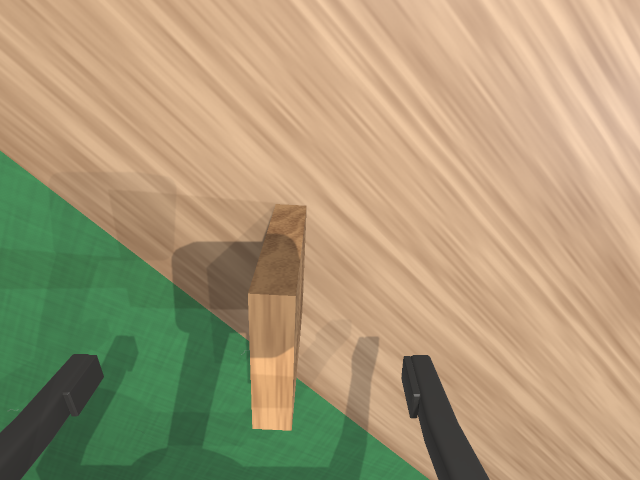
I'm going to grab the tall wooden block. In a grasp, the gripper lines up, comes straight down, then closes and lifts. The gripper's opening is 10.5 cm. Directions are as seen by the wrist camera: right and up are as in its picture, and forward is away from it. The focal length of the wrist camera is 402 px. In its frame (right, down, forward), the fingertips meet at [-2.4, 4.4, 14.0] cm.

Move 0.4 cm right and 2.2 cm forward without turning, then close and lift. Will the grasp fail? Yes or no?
No

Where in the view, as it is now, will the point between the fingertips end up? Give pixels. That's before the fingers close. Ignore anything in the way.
[270, 348]

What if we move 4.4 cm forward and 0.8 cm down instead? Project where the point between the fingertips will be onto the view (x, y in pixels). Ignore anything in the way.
[267, 353]

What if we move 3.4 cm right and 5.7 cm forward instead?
[340, 329]
